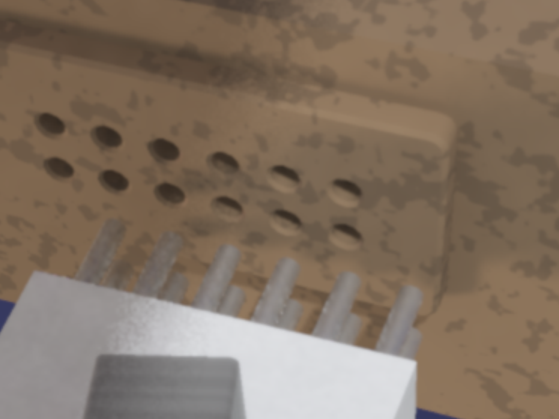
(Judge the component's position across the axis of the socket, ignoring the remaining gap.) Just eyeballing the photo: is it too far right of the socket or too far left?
It's too far right.
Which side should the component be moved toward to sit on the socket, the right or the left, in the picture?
left
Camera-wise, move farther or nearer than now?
Nearer
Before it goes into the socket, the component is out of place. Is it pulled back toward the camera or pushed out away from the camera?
Pushed out
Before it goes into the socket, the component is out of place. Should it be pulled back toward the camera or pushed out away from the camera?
Pulled back
